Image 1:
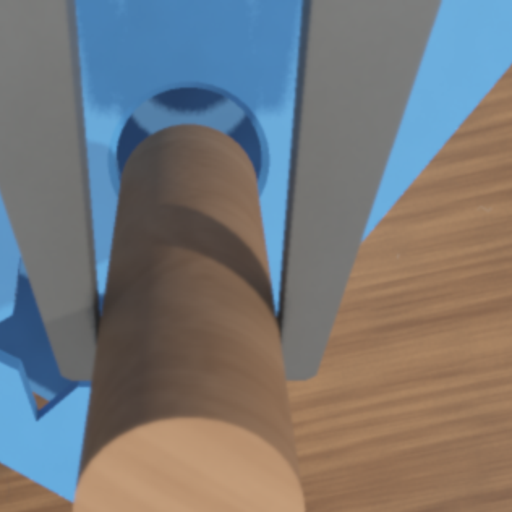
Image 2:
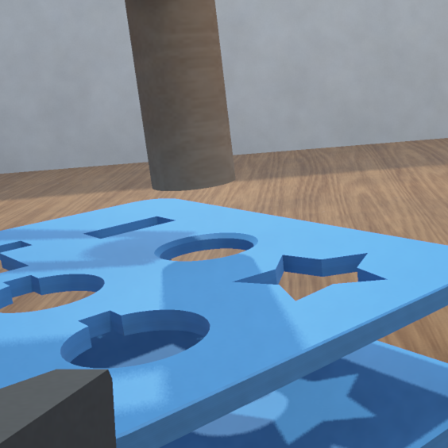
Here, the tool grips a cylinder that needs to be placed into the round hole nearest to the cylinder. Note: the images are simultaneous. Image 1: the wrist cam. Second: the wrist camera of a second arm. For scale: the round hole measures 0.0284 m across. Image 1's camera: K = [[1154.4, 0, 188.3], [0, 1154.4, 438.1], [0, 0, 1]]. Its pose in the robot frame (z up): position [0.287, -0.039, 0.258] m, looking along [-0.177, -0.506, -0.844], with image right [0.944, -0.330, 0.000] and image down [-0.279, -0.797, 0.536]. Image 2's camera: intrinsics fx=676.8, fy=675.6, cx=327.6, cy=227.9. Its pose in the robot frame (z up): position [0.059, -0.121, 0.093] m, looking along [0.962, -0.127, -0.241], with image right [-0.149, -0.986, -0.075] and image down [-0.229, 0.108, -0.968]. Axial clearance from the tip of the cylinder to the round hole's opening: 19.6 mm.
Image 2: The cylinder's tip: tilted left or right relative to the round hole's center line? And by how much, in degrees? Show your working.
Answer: Tip at (194, 182)
30 mm back along its center line: (180, 80)
If it were straight, that would be at (181, 80)
The difference has a component of 0.7 px left
At about 3.54 px/mm, that's 0.7 / 3.54 = 0.2 mm
Its tail end leans asin(0.2 / 30) = 0° that way
So: 0°
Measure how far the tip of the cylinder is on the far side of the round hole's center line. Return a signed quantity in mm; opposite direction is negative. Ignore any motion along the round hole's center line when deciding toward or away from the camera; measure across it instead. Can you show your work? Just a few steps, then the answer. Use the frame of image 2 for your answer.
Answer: Image 2: tip at (194, 182), round hole at (206, 245)
Image 1: tip at (188, 192), round hole at (188, 163)
Let g be the gap along the axis, d the offset away from image 2's camera, and s the offset to the right in image 2
s ≈ -1.4 mm
In image 2 it looks 19.1 mm out along the axis: 0.97 g + 0.25 d = 19.1
In image 1 it looks 0.0 mm across the axis (right is positive): 0.92 d + 0.38 s = 0.0
Solving: g = 19.5 mm, d = 0.6 mm
So: 0.6
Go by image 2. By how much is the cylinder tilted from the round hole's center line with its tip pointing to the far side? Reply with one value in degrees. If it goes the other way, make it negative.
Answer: 0
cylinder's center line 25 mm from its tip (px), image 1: (188, 246)
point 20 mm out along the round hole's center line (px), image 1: (188, 200)
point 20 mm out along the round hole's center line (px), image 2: (198, 181)
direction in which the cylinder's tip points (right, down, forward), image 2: [0.08, 0.97, 0.24]
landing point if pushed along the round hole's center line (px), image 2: (202, 246)
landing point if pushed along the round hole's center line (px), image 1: (188, 155)
